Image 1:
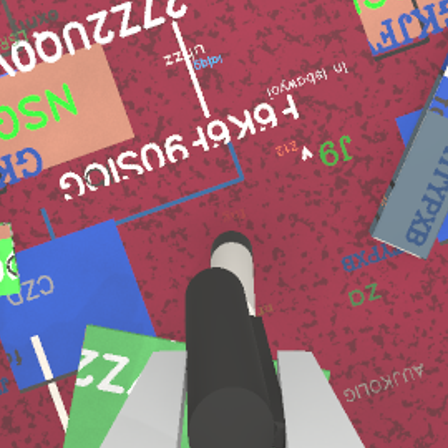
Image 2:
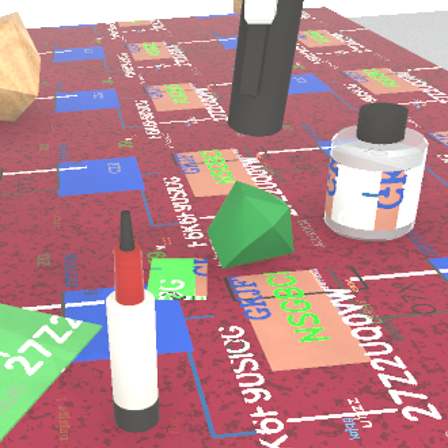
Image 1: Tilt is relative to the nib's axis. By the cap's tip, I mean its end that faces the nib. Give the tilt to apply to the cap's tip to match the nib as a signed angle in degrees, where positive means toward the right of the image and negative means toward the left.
+4°
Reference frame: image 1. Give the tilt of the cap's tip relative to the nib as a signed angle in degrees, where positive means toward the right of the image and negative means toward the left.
-4°
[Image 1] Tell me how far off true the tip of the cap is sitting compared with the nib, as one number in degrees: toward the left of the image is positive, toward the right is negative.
4°
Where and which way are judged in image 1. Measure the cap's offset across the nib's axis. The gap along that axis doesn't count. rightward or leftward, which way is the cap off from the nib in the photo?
leftward
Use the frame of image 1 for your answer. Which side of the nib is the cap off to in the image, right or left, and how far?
Left, 4.2 mm
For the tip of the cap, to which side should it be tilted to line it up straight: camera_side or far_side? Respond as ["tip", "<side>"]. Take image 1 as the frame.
["tip", "camera_side"]
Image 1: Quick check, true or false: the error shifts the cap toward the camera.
True
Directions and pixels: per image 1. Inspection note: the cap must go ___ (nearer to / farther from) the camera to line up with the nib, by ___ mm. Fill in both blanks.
Farther from, 32.6 mm
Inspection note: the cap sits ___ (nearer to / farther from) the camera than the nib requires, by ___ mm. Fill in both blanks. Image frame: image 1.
Nearer to, 32.6 mm
